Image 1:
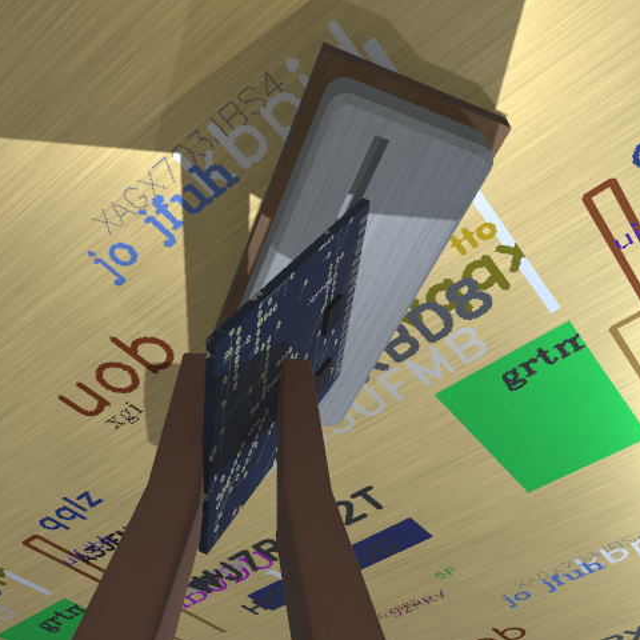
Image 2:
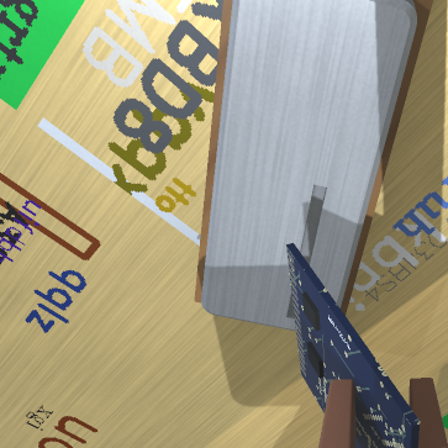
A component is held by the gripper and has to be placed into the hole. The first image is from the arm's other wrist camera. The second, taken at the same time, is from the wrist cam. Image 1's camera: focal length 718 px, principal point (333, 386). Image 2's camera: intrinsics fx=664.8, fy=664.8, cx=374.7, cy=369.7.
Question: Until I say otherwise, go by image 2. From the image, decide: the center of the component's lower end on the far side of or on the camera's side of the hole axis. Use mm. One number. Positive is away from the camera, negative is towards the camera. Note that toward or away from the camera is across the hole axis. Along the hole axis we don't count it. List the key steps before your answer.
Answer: Image 2: leading end at (297, 313), hole at (305, 257)
Image 1: leading end at (350, 293), hole at (343, 220)
Let g be the gap along the axis, d the offset away from image 2's camera, and s the offset to the right in image 2
s ≈ 0.0 mm
In image 2 it looks 13.0 mm out along the axis: 0.52 g + 0.86 d = 13.0
In image 1 it looks 13.9 mm out along the axis: 0.51 g - 0.78 d - 0.37 s = 13.9
Solving: g = 26.2 mm, d = -0.7 mm
Answer: -0.7
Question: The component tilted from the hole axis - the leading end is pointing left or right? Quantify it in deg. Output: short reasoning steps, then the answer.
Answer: Leading end at (297, 313)
30 mm back along its center line: (353, 401)
If it were straight, that would be at (284, 403)
The difference has a component of 68.4 px right
At about 5.04 px/mm, that's 68.4 / 5.04 = 13.6 mm
Its tail end leans asin(13.6 / 30) = 27° that way, so its leading end points left
Answer: 27° left
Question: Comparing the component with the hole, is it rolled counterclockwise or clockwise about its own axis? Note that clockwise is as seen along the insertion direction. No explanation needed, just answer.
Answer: counterclockwise
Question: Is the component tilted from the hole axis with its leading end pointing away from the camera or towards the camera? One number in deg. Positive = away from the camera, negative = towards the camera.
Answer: 0
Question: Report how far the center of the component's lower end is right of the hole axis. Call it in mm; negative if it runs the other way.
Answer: 0.0
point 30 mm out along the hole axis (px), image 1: (353, 302)
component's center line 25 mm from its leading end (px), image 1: (296, 355)
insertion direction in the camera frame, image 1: [-0.05, -0.68, 0.73]
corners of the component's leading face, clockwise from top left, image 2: (286, 244), (293, 242), (306, 370), (300, 373)
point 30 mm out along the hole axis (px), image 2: (295, 325)
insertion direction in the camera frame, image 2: [-0.01, -0.65, 0.76]
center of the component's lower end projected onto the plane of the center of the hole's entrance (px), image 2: (305, 254)
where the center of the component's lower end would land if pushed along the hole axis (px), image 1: (342, 223)
